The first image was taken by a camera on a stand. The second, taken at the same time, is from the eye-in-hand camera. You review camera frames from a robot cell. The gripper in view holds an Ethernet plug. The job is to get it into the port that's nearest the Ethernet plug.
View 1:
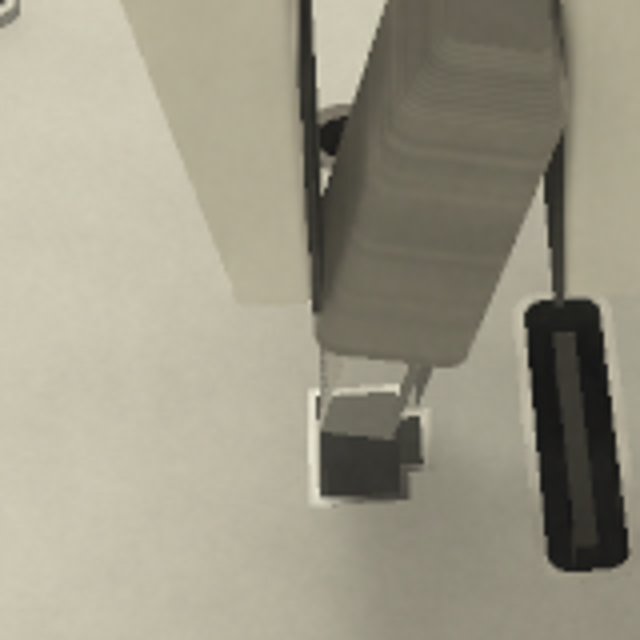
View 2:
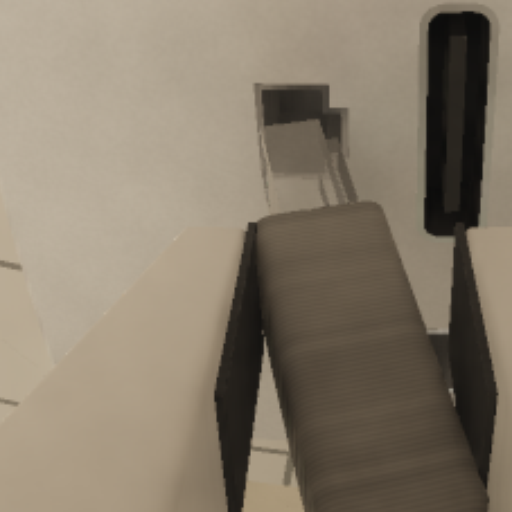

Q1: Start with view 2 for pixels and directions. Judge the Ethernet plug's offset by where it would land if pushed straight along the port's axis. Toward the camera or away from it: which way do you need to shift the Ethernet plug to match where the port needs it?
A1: Away

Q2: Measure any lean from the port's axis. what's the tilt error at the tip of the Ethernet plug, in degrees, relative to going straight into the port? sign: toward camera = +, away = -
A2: +7°

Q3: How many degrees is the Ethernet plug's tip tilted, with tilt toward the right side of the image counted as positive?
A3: -17°

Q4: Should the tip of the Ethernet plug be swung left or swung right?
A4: It should be swung right.
